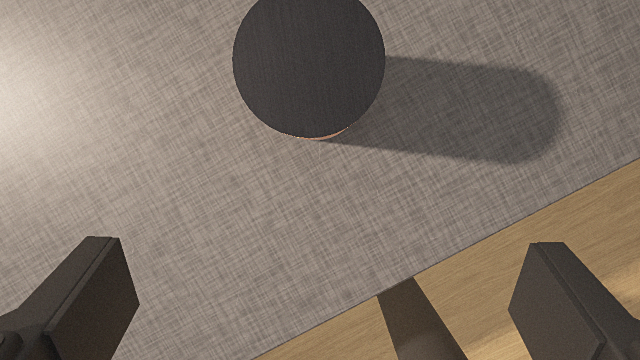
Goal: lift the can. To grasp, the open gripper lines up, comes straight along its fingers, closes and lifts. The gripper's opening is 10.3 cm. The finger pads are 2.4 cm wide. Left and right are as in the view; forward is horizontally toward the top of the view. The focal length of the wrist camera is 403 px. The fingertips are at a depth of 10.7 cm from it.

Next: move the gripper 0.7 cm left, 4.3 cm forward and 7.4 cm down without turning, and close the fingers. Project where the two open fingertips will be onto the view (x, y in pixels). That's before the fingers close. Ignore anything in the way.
[191, 123] and [424, 125]

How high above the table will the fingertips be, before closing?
12.0 cm

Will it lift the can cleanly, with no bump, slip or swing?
No

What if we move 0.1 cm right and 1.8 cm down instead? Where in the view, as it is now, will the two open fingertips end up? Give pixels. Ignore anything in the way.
[160, 254] and [492, 258]

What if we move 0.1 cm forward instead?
[130, 268] and [517, 273]

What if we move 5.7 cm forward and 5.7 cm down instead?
[193, 85] and [454, 88]

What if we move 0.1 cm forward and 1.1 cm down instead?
[148, 256] and [499, 260]

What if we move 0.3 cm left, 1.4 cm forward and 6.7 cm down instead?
[197, 191] and [437, 194]

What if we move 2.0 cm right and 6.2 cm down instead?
[248, 225] and [494, 228]
